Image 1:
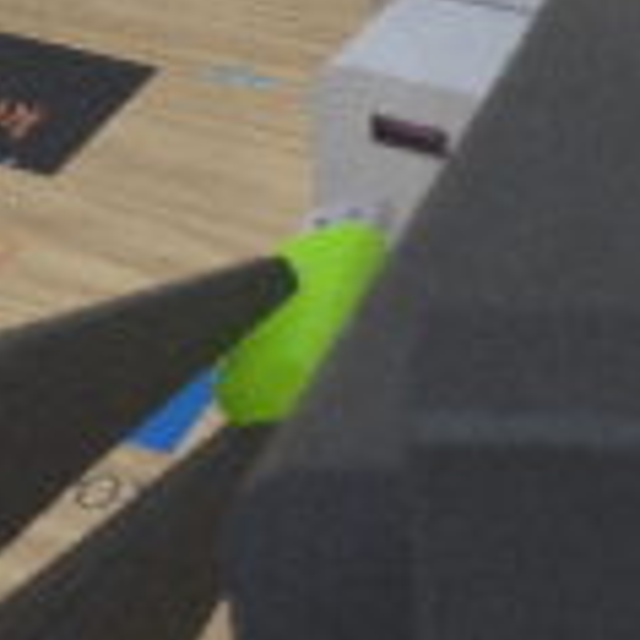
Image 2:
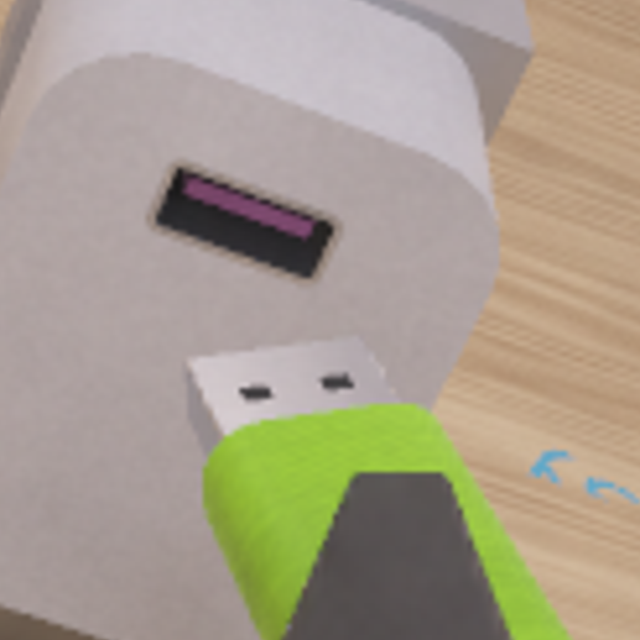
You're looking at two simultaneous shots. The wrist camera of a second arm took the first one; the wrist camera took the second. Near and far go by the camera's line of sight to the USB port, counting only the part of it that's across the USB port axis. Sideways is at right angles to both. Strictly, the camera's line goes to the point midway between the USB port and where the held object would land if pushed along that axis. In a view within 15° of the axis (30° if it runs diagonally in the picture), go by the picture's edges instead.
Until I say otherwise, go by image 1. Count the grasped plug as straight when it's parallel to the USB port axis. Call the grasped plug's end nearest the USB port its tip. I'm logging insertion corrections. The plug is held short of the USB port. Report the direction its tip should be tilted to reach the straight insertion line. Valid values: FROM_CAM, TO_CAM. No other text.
TO_CAM
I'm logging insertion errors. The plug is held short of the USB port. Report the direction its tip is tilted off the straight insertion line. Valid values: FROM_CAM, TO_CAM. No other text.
FROM_CAM
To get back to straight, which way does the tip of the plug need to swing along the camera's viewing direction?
Toward the camera
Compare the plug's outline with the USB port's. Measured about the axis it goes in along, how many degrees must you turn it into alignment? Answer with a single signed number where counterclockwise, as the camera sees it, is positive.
-22.8 degrees
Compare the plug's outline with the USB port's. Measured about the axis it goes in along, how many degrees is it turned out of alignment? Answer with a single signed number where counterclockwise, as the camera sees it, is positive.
+22.8 degrees
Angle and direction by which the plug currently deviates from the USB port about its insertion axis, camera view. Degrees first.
22.8° counterclockwise
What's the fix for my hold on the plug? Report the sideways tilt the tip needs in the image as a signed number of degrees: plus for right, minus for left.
7.4°
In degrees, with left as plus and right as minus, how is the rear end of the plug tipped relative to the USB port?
-7.4°
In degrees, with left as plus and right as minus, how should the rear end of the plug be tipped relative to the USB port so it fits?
+7.4°
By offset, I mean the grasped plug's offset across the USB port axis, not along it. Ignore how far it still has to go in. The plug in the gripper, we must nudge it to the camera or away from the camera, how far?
Away from the camera, 2 mm.
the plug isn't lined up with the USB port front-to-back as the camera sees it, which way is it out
forward, toward the camera
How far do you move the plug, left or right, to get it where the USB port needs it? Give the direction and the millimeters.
1 mm left
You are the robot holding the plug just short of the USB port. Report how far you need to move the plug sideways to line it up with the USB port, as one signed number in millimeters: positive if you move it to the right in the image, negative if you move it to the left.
-1 mm
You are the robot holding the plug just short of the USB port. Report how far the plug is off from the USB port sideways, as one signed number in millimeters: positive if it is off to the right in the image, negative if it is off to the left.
+1 mm
